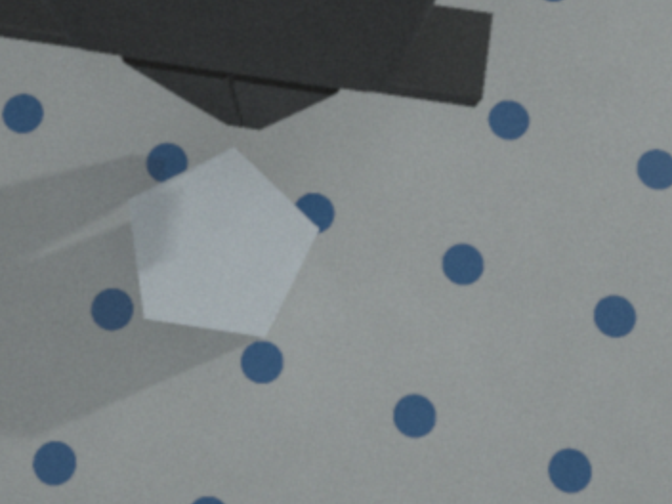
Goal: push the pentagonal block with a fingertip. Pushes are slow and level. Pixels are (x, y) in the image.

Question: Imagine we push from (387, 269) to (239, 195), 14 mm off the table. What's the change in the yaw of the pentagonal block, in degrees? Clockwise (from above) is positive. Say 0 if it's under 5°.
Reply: -51
